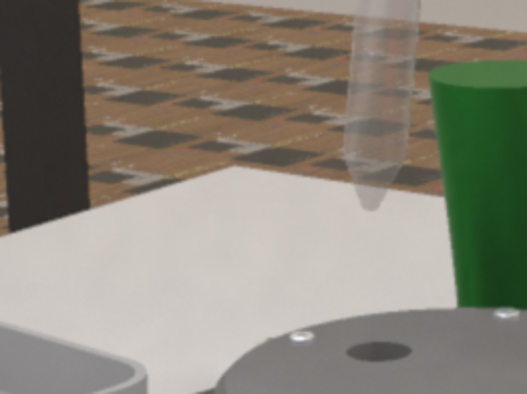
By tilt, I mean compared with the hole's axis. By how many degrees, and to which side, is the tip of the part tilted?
6.4° to the left
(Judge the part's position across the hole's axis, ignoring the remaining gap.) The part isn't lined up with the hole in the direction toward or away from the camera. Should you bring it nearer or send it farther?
Farther
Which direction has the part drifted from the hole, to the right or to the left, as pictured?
It has drifted to the left.
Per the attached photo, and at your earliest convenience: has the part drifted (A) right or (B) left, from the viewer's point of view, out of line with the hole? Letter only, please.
B
